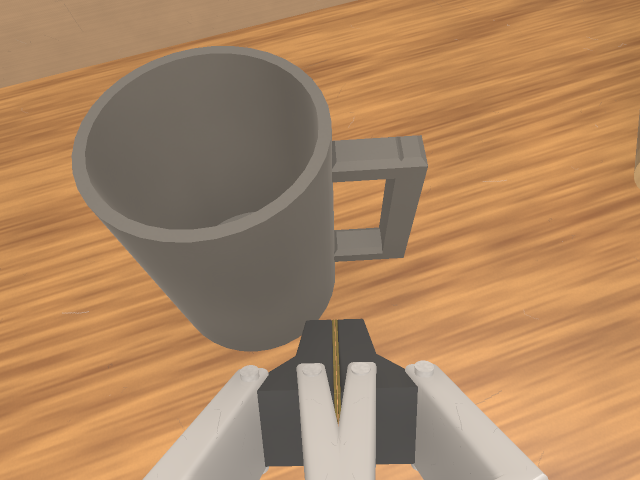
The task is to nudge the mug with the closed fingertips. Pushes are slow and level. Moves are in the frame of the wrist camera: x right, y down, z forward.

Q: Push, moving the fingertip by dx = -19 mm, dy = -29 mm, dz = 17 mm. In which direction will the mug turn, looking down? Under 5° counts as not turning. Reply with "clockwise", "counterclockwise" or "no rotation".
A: no rotation
